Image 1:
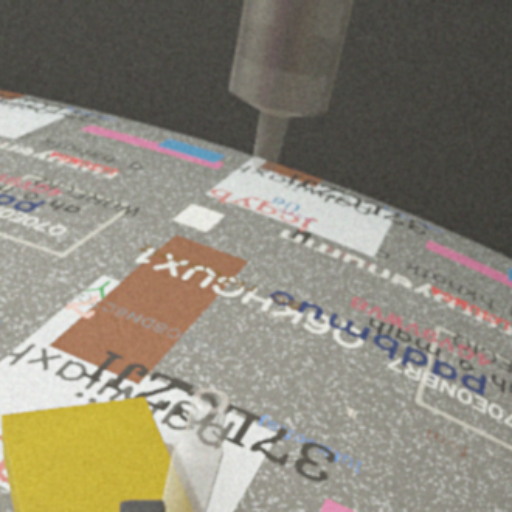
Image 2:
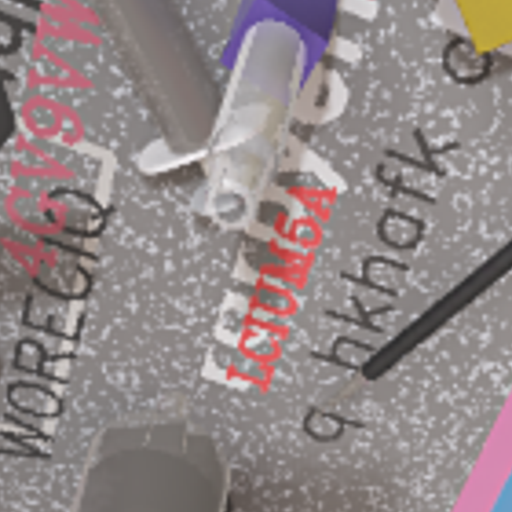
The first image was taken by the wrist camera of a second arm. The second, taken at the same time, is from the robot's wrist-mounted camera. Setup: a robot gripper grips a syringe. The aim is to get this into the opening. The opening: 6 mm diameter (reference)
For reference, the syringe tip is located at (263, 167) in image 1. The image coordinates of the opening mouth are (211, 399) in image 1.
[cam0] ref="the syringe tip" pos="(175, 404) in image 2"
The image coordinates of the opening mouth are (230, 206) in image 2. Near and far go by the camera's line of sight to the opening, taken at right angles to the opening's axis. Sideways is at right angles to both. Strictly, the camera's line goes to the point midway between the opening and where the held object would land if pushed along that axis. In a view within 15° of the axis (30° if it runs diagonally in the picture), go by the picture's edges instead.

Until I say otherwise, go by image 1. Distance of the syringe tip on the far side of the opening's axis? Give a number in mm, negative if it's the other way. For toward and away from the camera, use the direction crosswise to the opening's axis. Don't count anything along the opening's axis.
0.4
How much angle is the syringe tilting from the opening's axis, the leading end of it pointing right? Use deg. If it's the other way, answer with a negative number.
0
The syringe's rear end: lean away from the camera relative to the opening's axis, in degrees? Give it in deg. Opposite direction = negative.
1
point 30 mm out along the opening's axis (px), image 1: (235, 303)
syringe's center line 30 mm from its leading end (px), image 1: (293, 26)
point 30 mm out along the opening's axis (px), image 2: (206, 291)
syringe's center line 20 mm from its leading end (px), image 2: (154, 488)
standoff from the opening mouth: 63.4 mm
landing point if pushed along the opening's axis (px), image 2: (232, 204)
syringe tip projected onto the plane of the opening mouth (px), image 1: (209, 398)
